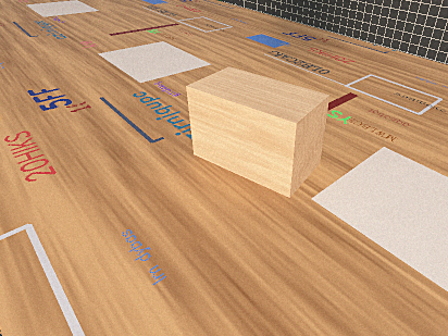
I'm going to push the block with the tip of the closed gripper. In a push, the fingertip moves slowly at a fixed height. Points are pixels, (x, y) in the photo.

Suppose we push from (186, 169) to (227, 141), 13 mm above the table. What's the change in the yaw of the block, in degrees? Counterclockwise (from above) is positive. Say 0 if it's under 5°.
-29
